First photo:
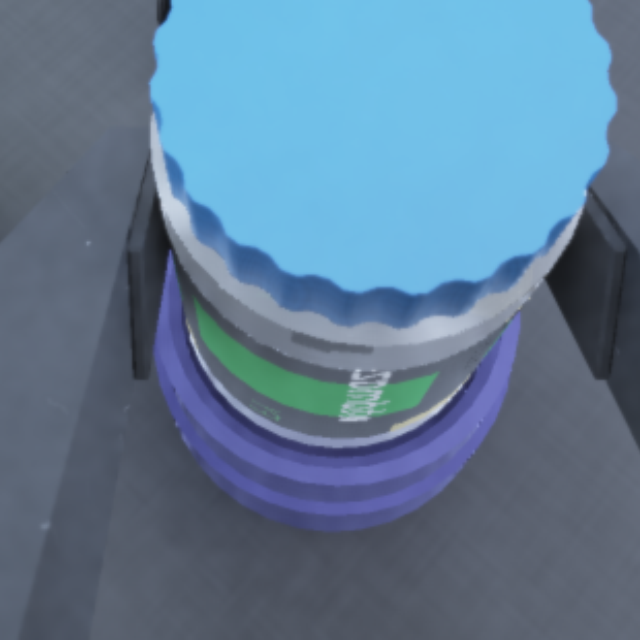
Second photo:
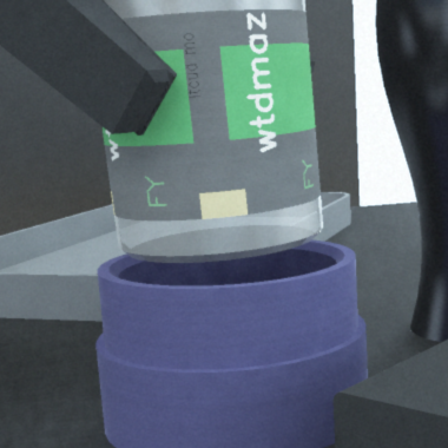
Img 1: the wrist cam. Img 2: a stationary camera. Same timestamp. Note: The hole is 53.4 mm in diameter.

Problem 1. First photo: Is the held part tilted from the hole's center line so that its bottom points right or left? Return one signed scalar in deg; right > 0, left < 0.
-2
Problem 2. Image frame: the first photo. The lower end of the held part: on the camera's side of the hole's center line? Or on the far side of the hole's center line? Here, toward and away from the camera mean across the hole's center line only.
Camera's side
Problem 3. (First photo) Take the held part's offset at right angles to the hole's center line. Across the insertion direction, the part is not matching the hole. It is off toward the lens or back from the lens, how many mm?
Toward the lens, 2 mm.
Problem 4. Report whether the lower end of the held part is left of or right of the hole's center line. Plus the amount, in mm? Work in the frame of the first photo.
0 mm
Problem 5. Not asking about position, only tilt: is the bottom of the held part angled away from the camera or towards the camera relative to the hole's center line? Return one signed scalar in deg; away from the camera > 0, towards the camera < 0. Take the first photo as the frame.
1
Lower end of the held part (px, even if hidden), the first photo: x=334, y=295
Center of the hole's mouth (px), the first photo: x=335, y=294
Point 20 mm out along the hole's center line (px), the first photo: x=339, y=253
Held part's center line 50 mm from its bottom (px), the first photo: x=359, y=177
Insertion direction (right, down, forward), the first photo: [0.03, 0.47, 0.88]
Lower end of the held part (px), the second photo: x=223, y=242
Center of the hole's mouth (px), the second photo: x=228, y=259
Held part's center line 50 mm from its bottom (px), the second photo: x=200, y=32
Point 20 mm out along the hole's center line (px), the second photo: x=223, y=178
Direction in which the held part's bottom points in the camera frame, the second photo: [0.07, 0.97, 0.23]
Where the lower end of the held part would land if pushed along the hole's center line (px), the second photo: x=224, y=258
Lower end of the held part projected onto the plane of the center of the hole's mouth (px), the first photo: x=333, y=303
